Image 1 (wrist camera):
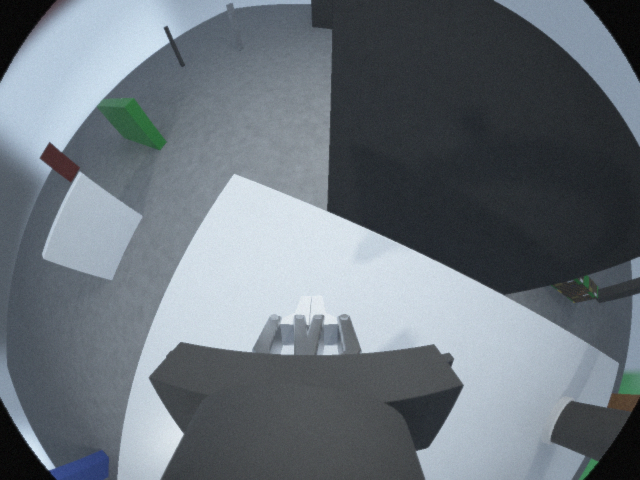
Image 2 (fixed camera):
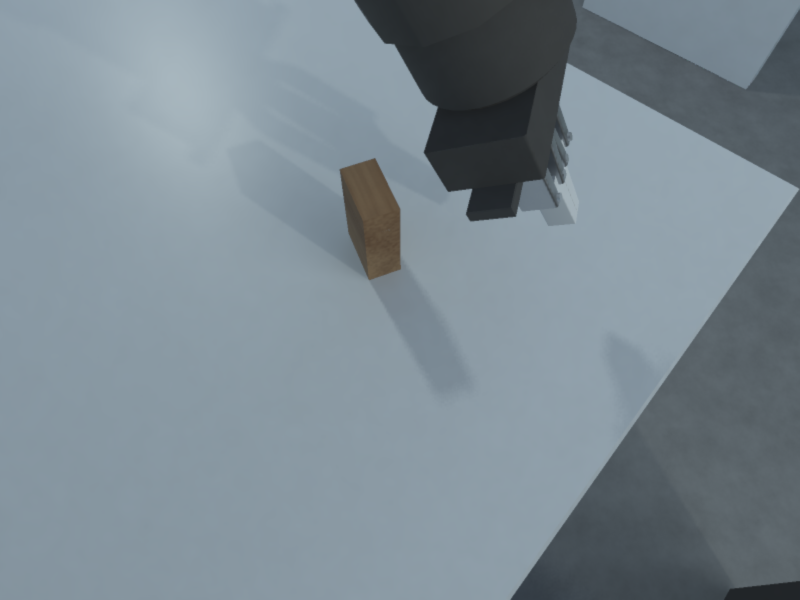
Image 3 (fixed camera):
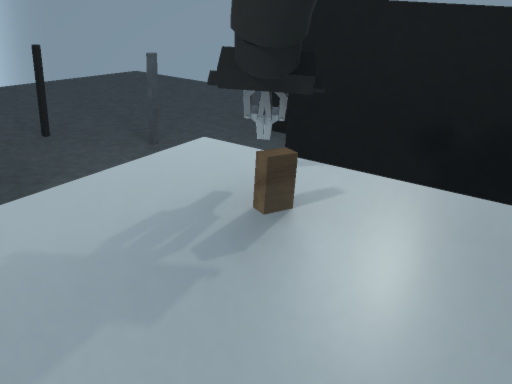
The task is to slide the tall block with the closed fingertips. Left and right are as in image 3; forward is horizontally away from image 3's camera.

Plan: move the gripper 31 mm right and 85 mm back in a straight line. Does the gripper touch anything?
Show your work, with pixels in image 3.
Path of the gripper's tip: [263, 135] to [293, 157]
Height above the table: 51 mm to 51 mm
After 76 mm, a finger hits the tall block at [286, 147].
Answer: Yes.
